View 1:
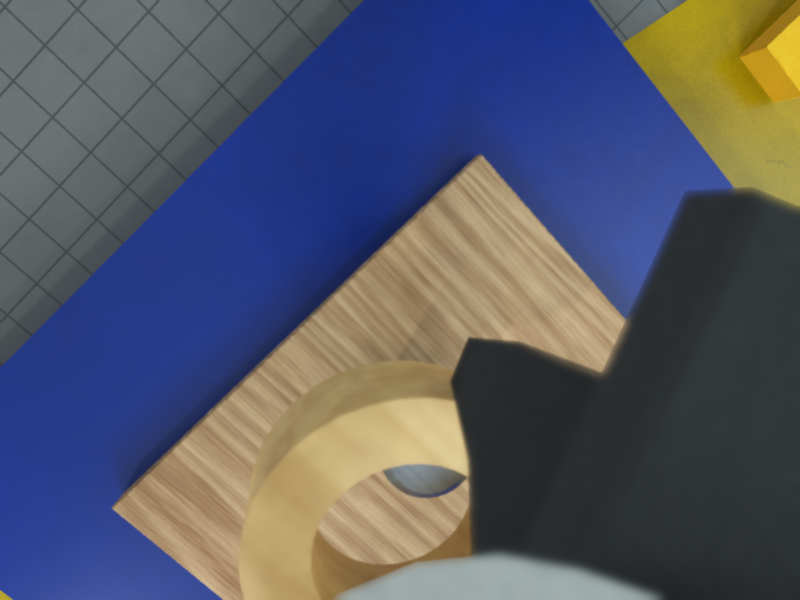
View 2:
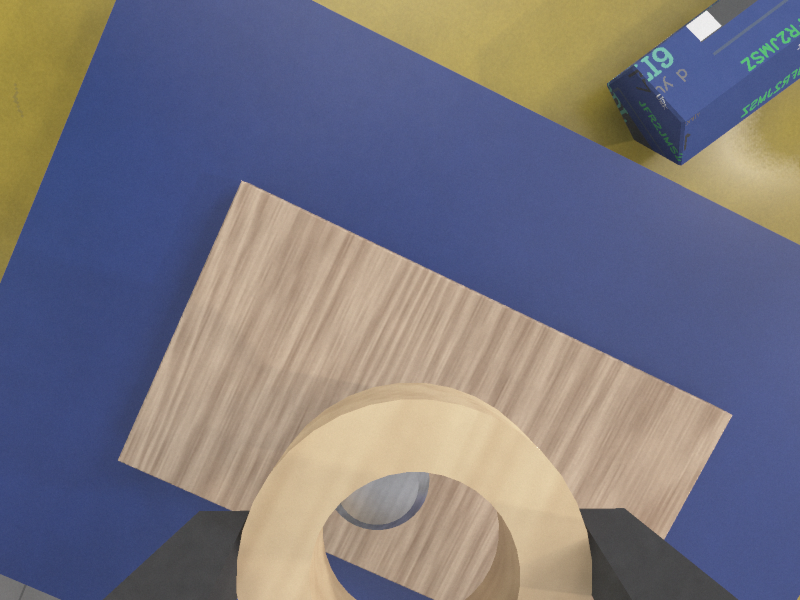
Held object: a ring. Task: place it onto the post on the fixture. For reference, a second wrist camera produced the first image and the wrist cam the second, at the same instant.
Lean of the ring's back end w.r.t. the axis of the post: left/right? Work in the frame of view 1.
Right

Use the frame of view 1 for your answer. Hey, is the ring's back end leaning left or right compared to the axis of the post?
Right

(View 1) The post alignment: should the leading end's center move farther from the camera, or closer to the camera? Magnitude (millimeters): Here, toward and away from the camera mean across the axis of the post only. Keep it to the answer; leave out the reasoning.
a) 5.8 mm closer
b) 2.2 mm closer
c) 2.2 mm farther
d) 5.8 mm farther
b

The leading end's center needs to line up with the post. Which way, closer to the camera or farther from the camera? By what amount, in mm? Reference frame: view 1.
2.2 mm closer

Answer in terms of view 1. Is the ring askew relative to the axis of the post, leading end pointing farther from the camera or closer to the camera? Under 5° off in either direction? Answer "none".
none

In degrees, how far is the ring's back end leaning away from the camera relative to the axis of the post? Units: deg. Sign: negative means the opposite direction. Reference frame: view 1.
+3

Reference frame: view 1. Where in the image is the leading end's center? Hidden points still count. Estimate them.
[392, 492]

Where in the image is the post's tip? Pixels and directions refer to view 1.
[429, 458]

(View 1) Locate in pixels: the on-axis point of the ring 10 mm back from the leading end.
[402, 526]

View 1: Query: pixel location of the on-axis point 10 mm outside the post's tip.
[435, 485]

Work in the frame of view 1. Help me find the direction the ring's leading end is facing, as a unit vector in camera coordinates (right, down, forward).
[-0.17, -0.23, 0.96]

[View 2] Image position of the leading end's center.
[411, 530]

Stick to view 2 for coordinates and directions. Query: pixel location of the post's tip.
[377, 485]

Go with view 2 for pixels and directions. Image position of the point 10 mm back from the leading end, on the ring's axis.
[413, 556]

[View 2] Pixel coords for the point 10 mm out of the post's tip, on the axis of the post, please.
[375, 511]

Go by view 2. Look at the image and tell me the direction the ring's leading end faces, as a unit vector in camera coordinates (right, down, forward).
[-0.01, -0.01, 1.00]

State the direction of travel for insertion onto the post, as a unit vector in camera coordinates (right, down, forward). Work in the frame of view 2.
[-0.02, -0.11, 0.99]

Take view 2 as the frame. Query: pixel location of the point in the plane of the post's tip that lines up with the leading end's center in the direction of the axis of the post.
[410, 514]

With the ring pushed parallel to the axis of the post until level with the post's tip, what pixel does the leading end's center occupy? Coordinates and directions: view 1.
[391, 476]

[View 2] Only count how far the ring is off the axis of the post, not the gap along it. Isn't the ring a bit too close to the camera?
No

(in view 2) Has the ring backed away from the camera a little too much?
Yes

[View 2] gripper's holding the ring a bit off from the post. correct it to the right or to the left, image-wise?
to the left

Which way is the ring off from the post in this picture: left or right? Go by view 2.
right
